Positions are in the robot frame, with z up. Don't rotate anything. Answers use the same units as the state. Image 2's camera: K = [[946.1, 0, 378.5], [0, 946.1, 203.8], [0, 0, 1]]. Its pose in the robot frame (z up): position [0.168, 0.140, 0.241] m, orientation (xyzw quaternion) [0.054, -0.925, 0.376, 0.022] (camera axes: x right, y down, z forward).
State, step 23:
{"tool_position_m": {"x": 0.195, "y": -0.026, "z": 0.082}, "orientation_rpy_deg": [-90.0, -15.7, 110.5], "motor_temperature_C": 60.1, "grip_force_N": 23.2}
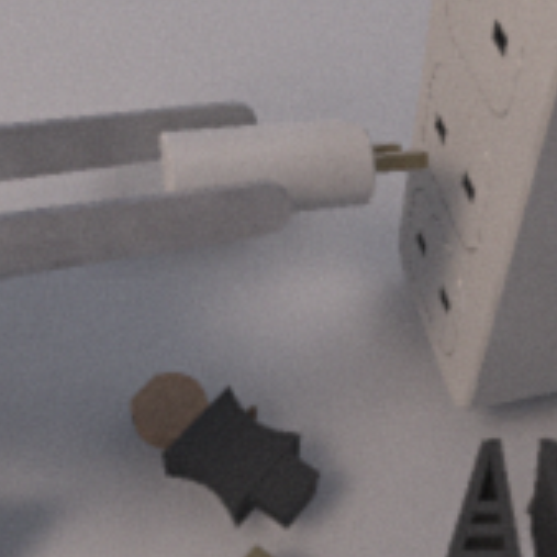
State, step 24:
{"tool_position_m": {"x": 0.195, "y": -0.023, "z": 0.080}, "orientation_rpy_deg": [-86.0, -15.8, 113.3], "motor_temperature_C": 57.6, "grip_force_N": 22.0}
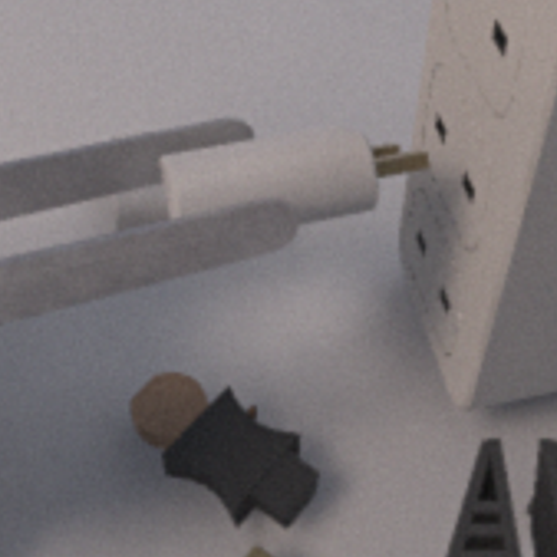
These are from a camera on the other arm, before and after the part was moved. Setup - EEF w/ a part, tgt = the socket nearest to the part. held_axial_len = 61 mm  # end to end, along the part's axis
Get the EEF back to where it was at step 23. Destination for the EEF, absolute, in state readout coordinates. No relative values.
{"x": 0.195, "y": -0.026, "z": 0.082}
